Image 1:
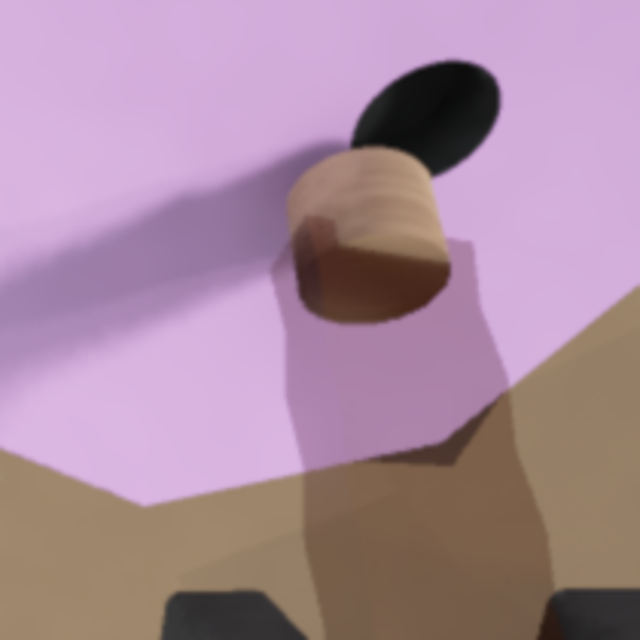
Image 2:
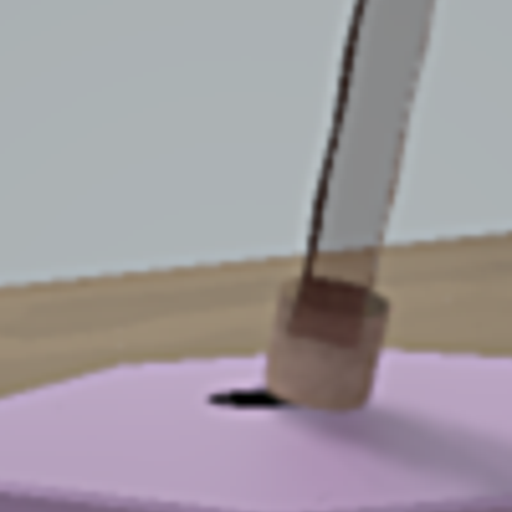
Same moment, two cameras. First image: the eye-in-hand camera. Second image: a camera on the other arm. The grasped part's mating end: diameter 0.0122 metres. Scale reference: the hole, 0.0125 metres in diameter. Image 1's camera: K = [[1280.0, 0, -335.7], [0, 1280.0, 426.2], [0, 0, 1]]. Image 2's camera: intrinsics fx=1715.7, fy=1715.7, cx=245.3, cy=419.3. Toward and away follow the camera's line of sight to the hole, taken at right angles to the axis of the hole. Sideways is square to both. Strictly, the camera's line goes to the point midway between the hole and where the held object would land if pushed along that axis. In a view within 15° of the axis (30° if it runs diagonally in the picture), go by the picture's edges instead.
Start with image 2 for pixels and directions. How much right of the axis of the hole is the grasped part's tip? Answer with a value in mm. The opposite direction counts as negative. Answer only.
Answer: 6.0
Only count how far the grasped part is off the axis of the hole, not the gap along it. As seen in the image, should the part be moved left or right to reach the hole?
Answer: Left
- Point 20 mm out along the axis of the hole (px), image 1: (534,248)
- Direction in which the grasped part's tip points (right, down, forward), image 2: [-0.17, 0.91, 0.38]
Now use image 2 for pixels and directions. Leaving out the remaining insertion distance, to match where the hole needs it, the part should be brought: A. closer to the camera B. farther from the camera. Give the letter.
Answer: B
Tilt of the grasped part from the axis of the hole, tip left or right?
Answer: Left
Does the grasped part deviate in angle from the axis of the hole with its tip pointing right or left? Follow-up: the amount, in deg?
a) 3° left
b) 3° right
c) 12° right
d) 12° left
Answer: d
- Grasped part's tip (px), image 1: (356,194)
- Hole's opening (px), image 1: (425,125)
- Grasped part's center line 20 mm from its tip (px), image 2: (352,217)
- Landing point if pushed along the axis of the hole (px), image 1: (349,184)
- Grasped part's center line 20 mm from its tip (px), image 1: (387,358)
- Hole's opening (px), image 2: (262,397)
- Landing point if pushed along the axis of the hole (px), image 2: (316,405)
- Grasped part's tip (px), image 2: (316,389)
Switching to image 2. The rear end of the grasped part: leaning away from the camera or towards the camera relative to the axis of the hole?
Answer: Towards
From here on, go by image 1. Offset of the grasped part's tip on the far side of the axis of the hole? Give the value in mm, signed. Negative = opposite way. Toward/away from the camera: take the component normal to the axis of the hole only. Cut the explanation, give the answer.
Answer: 0.7
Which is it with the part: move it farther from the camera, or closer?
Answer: Move it closer to the camera, 0.7 mm.
